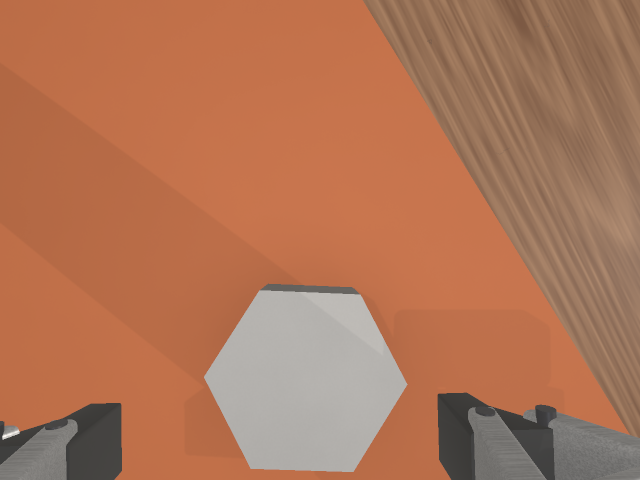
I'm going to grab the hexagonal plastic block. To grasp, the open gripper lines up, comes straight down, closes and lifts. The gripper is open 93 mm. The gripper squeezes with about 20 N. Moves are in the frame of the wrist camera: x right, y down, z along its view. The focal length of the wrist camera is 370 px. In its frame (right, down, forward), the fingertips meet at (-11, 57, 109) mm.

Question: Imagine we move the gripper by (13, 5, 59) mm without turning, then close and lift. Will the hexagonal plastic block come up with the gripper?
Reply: No
